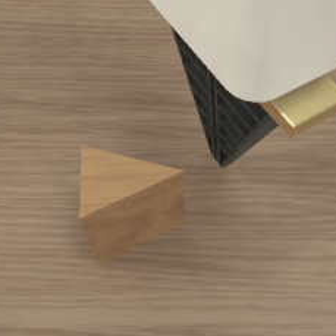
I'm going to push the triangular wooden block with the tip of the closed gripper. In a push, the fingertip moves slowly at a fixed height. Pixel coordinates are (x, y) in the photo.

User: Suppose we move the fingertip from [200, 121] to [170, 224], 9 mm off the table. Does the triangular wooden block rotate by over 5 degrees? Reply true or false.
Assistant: true
